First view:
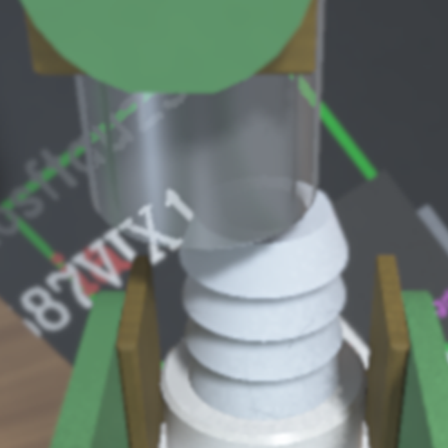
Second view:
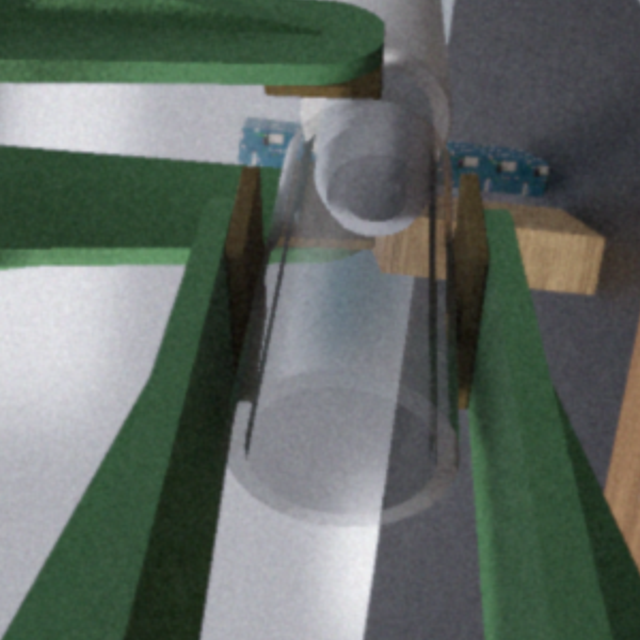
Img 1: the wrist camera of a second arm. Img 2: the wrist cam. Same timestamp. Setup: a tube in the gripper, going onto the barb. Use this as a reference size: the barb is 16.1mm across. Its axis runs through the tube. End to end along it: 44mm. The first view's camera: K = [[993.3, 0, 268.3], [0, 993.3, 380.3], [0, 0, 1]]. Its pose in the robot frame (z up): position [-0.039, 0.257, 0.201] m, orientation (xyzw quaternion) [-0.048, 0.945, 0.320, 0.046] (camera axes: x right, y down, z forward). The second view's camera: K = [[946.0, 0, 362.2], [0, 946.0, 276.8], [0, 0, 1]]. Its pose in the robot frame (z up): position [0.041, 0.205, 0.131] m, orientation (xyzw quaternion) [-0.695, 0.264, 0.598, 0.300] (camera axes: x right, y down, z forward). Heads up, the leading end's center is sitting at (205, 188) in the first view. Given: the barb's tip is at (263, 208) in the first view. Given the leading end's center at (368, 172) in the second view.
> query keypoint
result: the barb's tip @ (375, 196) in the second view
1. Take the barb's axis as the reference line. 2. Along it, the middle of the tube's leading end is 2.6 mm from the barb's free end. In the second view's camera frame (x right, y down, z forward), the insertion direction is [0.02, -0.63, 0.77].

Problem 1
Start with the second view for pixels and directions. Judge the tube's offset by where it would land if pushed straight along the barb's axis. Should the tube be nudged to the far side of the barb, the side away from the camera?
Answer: Yes
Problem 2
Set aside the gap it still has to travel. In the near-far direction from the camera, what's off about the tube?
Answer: It's too near the camera.
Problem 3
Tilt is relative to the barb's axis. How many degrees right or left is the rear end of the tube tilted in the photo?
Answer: 2.1° left.
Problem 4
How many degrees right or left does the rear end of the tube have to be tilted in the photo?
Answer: 2.1° right.
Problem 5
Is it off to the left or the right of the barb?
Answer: left
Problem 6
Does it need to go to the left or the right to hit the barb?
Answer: right
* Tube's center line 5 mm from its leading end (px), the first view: (202, 138)
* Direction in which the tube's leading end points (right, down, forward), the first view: [0.00, 0.75, 0.66]
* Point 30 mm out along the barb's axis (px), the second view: (372, 362)
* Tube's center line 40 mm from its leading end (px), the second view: (344, 419)
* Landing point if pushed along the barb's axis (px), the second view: (368, 161)
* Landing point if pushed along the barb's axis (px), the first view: (206, 214)
